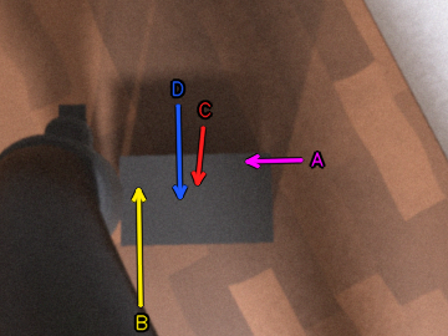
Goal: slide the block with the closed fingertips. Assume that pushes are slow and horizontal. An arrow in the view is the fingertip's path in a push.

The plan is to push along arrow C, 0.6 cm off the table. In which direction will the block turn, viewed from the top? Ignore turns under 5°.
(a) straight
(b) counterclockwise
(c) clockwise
a

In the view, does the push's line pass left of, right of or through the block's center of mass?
Through it

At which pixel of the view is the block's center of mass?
[196, 199]

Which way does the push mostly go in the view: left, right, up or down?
down
